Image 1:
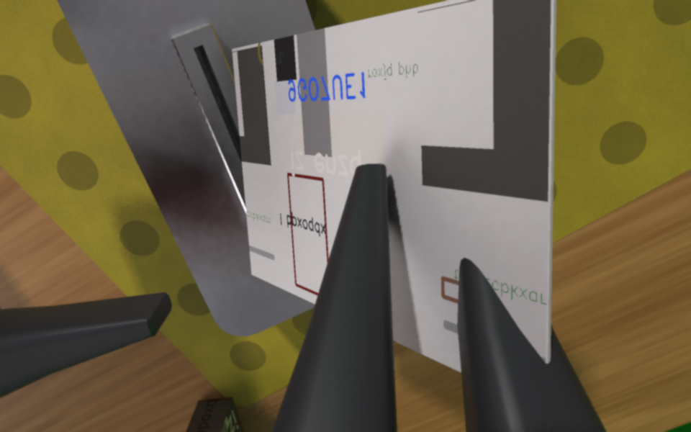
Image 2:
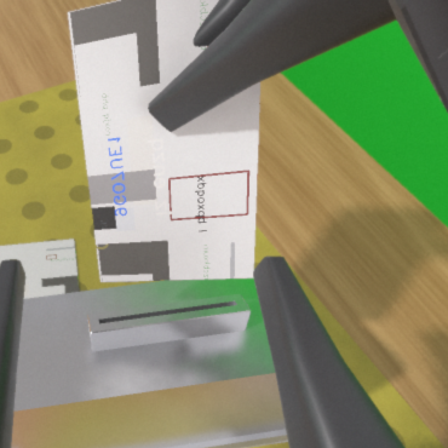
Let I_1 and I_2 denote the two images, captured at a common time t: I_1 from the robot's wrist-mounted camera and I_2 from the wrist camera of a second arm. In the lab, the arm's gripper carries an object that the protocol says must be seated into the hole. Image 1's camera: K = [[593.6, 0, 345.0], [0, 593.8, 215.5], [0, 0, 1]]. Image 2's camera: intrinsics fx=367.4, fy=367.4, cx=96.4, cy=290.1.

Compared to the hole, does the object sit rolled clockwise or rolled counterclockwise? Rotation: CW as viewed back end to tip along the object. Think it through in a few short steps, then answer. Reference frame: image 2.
Across its tip, its midline runs from (104, 281) to (248, 277)
Matched to the hole, that would run from (103, 290) to (241, 270)
So it's rolled about 19° clockwise
So: clockwise
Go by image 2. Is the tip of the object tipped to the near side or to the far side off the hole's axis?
near side
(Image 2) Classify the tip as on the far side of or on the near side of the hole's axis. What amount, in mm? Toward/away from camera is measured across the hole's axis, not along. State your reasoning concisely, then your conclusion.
Image 2: tip at (172, 280), hole at (168, 312)
Image 1: tip at (243, 165), hole at (240, 148)
Let g be the gap along the axis, d the offset away from image 2's camera, and s the offset to the right in image 2
s ≈ 0.6 mm
In image 2 it looks 11.8 mm out along the axis: 0.72 g + 0.7 d = 11.8
In image 1 it looks -1.6 mm across the axis (right is positive): 0.88 d - 0.48 s = -1.6
Solving: g = 17.8 mm, d = -1.5 mm
So: near side, 1.5 mm
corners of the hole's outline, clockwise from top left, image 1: (193, 48), (202, 44), (281, 235), (273, 239)
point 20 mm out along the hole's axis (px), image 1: (250, 164)
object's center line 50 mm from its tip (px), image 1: (371, 184)
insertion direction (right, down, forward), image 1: [-0.28, -0.30, 0.91]
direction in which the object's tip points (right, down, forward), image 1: [-0.58, -0.13, 0.81]
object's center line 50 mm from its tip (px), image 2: (166, 130)
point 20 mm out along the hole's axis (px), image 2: (171, 272)
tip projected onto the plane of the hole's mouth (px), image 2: (169, 314)
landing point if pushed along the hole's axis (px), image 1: (234, 150)
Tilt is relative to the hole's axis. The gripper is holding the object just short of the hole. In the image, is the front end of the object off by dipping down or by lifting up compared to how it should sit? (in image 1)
down
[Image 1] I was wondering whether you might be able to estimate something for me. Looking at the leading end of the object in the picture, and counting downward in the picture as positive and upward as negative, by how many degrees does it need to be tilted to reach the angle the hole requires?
-7°
